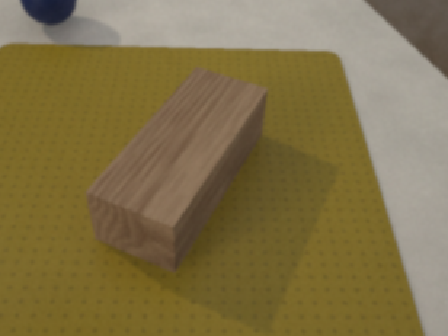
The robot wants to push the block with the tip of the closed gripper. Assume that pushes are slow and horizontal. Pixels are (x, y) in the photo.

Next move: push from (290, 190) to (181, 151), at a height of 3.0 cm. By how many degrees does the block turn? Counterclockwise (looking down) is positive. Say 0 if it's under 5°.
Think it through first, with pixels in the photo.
In the photo, it goes mostly left.
The center of mass is at (186, 159). Projected to the push's height, it's at (186, 152).
The push's line passes through the center of mass.
Pushing left, through the center of mass, slides it with almost no turn.
Answer: 0
